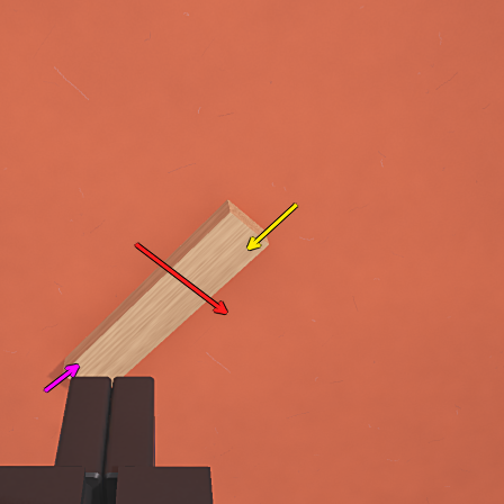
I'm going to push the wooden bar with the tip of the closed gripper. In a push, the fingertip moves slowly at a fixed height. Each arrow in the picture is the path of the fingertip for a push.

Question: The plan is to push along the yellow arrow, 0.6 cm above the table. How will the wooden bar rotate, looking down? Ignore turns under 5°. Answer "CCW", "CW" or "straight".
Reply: straight
